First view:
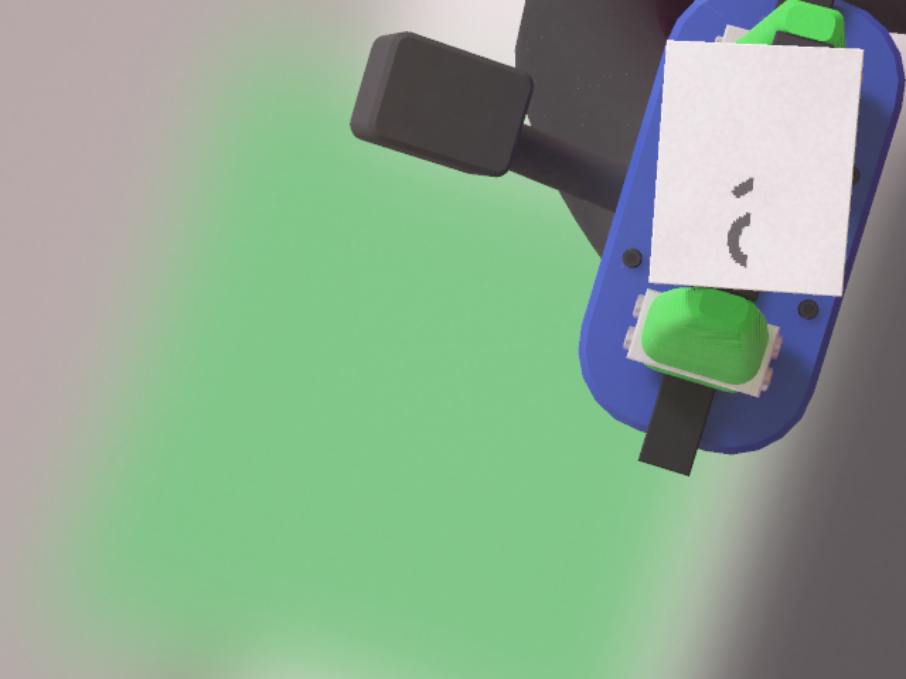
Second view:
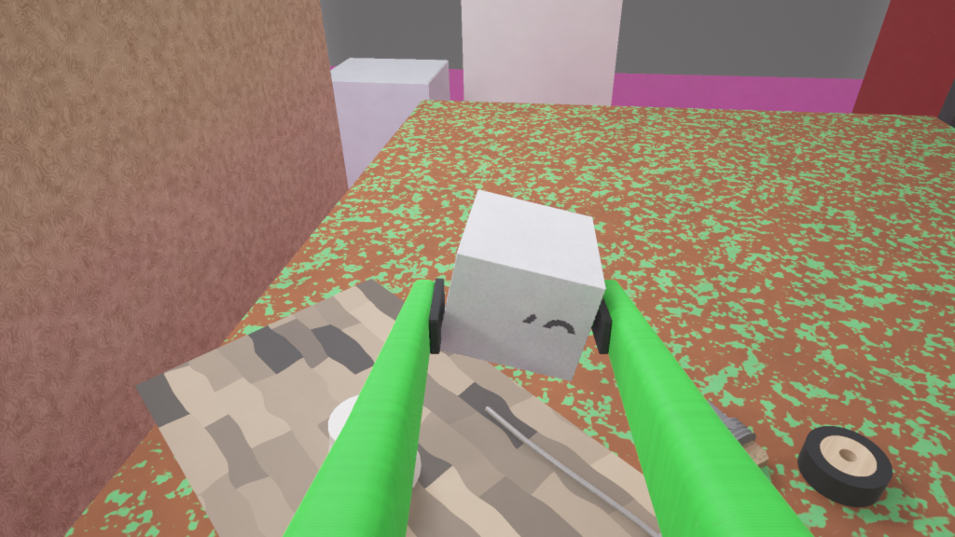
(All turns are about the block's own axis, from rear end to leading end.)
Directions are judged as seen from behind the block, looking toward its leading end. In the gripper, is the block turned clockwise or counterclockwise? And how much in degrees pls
Clockwise, 12°
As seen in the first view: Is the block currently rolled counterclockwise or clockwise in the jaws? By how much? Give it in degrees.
Counterclockwise, 12°
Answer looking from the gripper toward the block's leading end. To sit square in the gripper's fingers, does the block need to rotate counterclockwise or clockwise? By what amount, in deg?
Counterclockwise, 12°
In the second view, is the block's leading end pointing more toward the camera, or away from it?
Away
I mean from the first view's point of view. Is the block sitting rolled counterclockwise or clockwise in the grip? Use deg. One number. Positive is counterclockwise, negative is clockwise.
12
